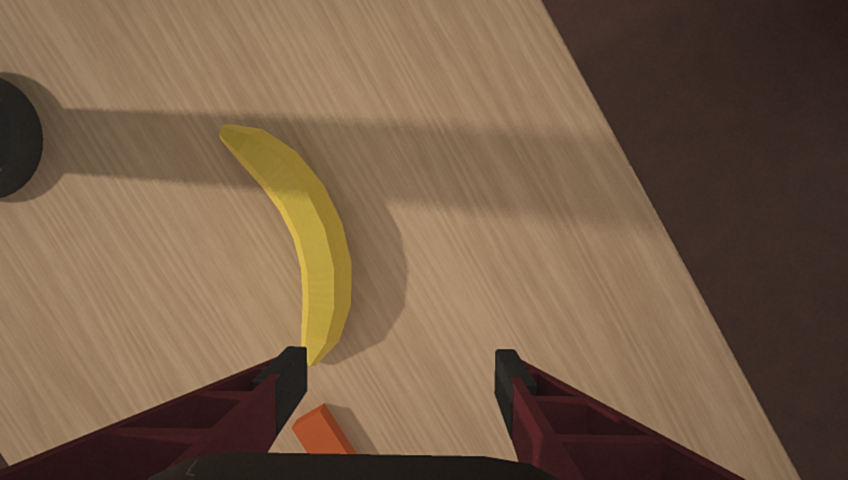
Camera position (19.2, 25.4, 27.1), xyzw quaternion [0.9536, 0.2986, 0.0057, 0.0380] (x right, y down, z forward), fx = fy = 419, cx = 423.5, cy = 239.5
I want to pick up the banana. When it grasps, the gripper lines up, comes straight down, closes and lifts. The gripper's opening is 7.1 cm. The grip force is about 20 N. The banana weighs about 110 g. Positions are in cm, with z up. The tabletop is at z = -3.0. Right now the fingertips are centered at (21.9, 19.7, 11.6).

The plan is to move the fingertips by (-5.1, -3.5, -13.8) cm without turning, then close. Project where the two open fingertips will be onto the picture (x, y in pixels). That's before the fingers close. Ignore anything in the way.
(276, 293) and (376, 295)

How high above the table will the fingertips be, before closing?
0.8 cm

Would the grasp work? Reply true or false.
true
